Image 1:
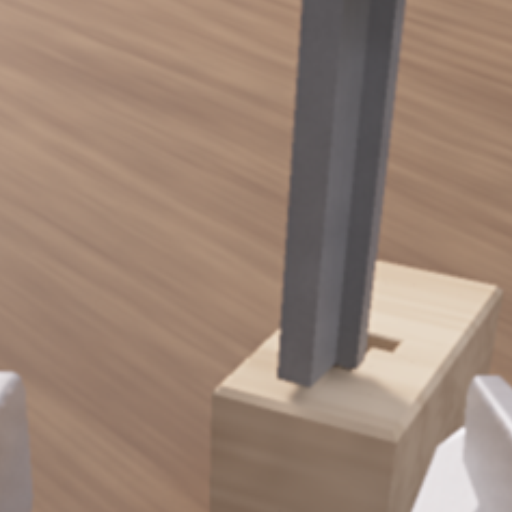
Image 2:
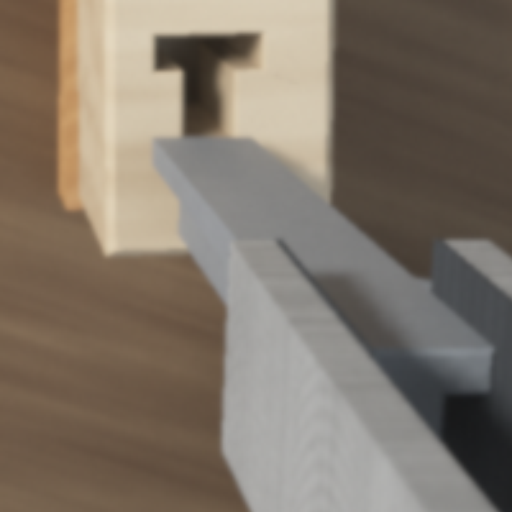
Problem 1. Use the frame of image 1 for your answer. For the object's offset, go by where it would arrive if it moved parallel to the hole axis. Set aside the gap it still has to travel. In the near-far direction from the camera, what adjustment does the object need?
Move it farther from the camera.
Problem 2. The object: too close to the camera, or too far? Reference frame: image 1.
Too close
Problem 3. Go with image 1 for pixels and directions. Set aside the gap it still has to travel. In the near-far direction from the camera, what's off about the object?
It's too near the camera.
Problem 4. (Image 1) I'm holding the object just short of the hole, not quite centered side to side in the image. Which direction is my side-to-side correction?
Rightward.
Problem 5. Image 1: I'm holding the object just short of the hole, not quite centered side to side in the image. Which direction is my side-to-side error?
Leftward.
